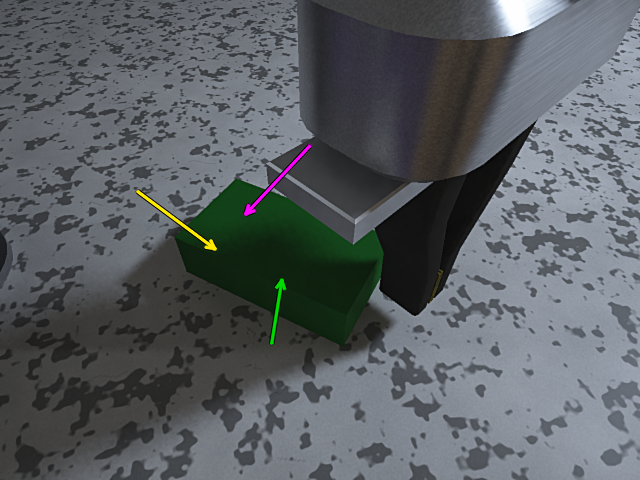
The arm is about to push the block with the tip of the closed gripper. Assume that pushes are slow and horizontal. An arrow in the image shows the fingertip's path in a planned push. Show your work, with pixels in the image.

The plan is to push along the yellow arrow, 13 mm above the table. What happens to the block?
Center of mass: [284, 254]
Path: [137, 191] to [214, 248]
Looking along the push, its line passes 18 mm right of the center of mass.
Pushing on the right turns it counterclockwise.
Answer: It slides, and turns counterclockwise by about 10° (seen from above).
